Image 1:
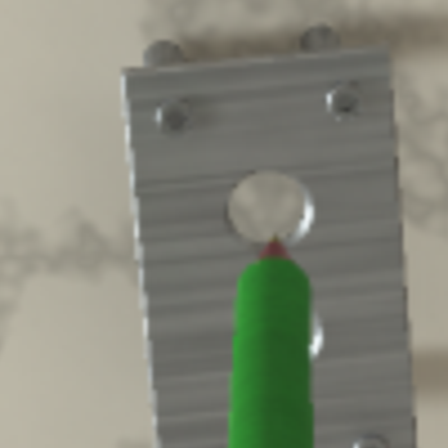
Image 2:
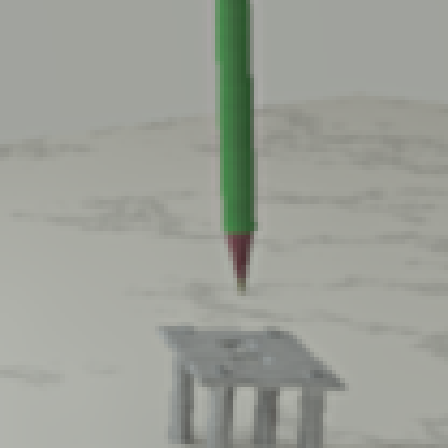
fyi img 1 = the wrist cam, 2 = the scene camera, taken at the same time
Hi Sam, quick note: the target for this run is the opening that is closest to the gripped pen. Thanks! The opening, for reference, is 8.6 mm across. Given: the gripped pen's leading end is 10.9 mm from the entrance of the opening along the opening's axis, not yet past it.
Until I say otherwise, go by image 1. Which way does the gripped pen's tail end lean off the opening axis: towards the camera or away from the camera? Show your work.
If it were straight, the gripped pen would be seen about 19° from end-on
It's seen about 21° from end-on
Its tail end leans 21 - 19 = 2° away from the camera, so its leading end points towards the camera
Final answer: away
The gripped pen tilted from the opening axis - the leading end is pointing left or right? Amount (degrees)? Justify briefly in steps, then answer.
Leading end at x=275, y=238
30 mm back along its center line: x=272, y=353
If it were straight, that would be at x=303, y=335
The difference has a component of 34.8 px left
At about 10.41 px/mm, that's 34.8 / 10.41 = 3.3 mm
Its tail end leans asin(3.3 / 30) = 6° that way, so its leading end points right
Final answer: right, 6 degrees
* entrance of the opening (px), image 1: x=267, y=210
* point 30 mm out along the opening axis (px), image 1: x=294, y=300
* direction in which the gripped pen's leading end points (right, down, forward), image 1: [-0.01, -0.28, 0.96]
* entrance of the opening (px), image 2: x=239, y=344
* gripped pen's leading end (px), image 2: x=241, y=295
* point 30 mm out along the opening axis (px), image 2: x=248, y=209
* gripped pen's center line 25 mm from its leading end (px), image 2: x=238, y=183
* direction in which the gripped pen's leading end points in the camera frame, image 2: [0.08, 0.98, 0.18]
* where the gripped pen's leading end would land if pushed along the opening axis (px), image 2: x=238, y=344
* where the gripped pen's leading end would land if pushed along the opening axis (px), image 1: x=266, y=208
